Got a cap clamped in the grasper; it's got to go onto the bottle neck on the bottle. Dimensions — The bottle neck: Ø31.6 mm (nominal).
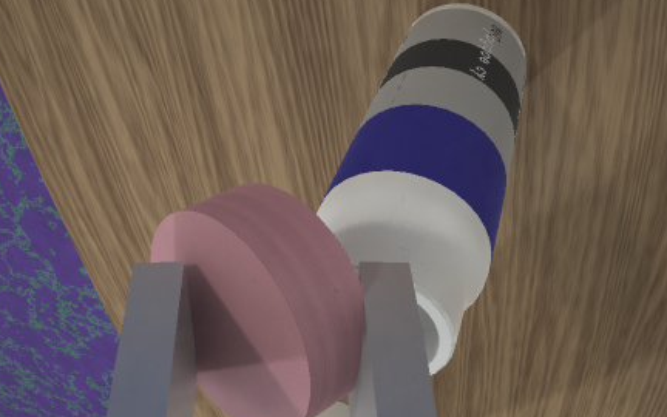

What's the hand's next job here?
Tilt the cap's rear end 28.6° to the right and 3.8° further from the camera, pivoting on its leading end. Shift the cap 16 mm to the right and 17 mm further from the camera. Then guide it straight on.
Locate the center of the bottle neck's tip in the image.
(371, 330)
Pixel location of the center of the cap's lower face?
(284, 294)
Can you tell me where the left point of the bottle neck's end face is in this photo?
(296, 299)
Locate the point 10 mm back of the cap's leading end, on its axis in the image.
(234, 321)
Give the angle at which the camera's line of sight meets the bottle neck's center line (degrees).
51.4°
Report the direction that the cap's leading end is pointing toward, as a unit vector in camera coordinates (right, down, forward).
[0.74, -0.44, 0.51]
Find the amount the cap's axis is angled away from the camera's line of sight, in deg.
56.2°
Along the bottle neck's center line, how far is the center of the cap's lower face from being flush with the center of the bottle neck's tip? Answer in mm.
14 mm
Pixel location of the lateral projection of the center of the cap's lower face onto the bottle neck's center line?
(350, 388)
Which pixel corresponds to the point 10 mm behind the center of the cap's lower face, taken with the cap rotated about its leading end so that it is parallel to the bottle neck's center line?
(261, 342)
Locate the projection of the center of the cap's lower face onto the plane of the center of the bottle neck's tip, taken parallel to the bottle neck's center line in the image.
(312, 237)
